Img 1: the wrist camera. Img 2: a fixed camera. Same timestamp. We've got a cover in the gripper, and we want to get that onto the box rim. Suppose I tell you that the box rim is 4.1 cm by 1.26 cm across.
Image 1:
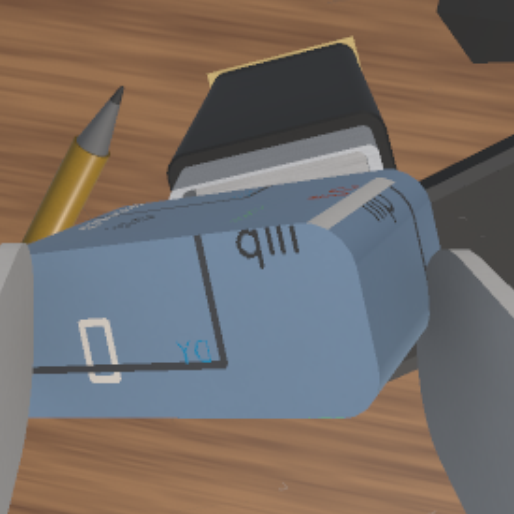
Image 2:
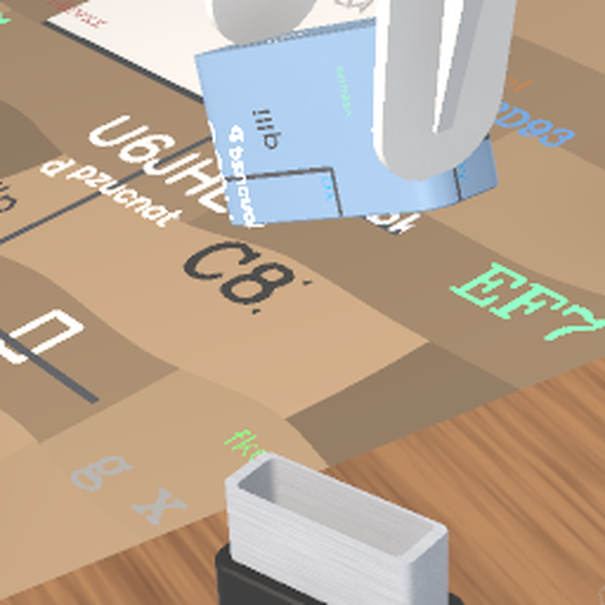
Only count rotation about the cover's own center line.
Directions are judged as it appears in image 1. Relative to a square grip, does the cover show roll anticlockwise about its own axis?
yes
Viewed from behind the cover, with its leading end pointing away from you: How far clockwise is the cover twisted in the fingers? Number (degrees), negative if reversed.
-15
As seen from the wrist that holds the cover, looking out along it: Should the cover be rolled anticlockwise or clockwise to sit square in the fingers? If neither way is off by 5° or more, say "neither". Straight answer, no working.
clockwise
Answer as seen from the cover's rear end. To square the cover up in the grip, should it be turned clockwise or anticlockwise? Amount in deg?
15° clockwise
